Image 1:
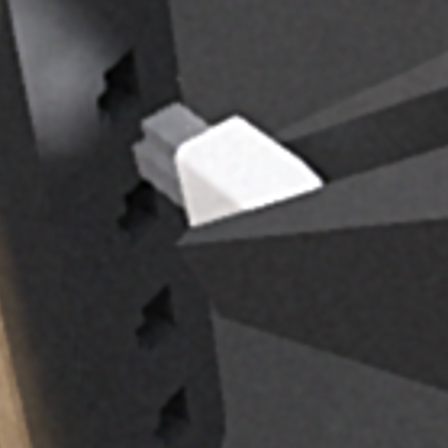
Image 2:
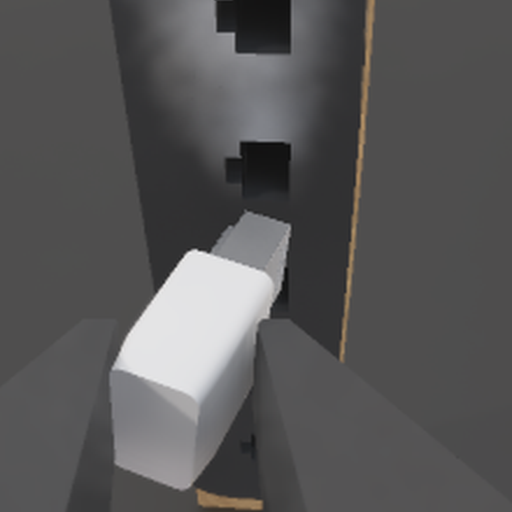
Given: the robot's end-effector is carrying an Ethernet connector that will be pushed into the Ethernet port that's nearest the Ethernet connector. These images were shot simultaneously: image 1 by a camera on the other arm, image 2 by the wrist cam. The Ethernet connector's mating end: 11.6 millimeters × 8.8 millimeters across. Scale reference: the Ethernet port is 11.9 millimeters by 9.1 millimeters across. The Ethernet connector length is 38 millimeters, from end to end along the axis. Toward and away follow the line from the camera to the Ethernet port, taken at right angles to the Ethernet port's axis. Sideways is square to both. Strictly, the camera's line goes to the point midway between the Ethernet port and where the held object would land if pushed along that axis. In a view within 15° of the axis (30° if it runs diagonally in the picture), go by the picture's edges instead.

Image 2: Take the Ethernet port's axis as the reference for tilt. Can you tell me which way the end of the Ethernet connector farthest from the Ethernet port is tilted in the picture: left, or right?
Left
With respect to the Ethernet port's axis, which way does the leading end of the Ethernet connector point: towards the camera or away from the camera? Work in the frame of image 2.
Away
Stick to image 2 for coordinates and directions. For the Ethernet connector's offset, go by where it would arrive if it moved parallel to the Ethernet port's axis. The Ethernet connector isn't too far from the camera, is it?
Yes, it is.
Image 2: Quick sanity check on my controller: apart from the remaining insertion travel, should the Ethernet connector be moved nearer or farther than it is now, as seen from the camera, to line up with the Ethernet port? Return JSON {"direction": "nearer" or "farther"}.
{"direction": "nearer"}
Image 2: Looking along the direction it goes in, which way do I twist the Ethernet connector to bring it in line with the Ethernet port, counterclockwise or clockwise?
Twist it 4° counterclockwise.
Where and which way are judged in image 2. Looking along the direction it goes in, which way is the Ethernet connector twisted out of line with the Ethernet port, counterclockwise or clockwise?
It's twisted 4° clockwise out of line.
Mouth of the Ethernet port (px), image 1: [122, 88]
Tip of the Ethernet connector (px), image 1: [166, 143]
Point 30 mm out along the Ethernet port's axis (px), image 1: [277, 171]
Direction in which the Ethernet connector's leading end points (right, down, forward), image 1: [-0.56, -0.24, 0.79]
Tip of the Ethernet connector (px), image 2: [264, 249]
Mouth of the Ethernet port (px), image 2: [265, 171]
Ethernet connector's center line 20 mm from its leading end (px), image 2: [210, 337]
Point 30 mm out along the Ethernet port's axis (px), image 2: [248, 352]
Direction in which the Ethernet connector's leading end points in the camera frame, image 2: [0.40, -0.57, 0.72]
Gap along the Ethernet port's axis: 8 mm
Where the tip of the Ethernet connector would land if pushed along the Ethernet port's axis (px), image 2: [267, 209]
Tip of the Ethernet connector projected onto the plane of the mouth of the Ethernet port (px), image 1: [129, 123]
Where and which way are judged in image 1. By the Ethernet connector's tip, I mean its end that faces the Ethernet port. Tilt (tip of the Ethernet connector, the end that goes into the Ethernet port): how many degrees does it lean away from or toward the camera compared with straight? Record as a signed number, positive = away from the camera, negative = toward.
21°
